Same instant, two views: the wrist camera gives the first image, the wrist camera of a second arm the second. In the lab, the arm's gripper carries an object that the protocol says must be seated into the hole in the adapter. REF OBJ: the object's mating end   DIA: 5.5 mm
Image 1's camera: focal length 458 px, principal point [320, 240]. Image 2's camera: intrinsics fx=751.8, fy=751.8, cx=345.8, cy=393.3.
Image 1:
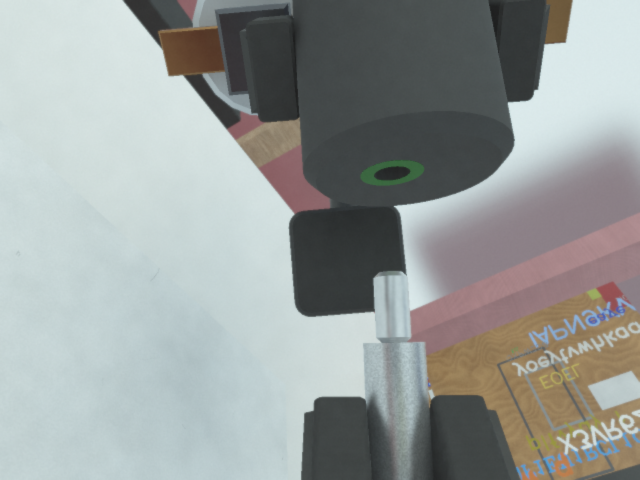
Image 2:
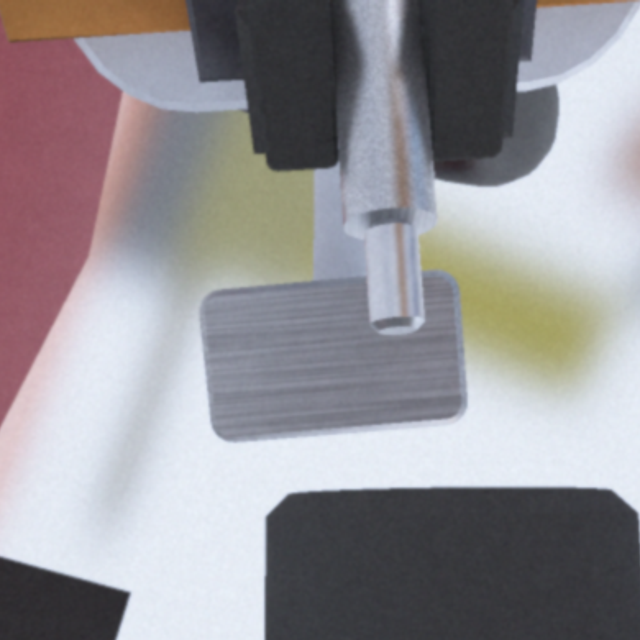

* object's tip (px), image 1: [390, 272]
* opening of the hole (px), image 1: [392, 173]
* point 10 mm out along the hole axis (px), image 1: [398, 231]
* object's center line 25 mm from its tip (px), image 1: [398, 438]
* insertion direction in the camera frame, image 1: [-0.07, -0.97, 0.25]
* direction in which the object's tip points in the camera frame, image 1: [-0.02, -0.98, 0.22]
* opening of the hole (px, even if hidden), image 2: [417, 493]
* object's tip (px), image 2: [397, 330]
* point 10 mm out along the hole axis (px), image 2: [414, 394]
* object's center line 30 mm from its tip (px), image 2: [378, 51]
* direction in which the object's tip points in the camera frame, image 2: [0.06, 0.99, -0.13]
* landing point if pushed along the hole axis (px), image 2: [401, 493]
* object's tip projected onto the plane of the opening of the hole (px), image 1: [380, 179]
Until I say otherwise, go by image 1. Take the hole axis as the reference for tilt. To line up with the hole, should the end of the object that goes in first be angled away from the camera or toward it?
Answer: away
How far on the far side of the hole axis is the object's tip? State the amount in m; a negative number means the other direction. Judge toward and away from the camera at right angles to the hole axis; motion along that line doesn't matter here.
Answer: 0.0022
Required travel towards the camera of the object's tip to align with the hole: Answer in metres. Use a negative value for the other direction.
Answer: 0.0022
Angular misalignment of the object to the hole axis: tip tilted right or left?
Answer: right
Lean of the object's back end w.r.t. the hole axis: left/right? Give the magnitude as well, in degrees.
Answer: left, 3°
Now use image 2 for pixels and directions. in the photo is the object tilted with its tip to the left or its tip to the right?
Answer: right
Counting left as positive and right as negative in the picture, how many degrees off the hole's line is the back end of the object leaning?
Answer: 3°
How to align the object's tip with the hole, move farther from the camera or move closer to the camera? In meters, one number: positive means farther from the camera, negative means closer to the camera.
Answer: 0.0025
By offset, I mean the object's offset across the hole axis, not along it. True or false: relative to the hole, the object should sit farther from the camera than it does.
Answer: True
